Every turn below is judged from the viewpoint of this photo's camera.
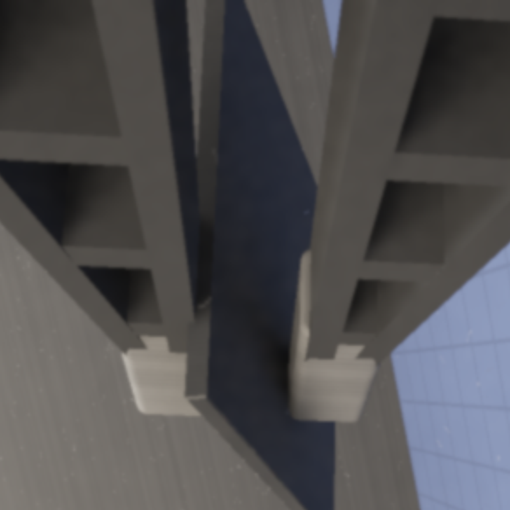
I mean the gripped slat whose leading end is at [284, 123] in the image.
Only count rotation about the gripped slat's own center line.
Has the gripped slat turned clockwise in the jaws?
No
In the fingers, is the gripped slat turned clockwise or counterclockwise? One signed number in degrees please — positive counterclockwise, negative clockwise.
17.8
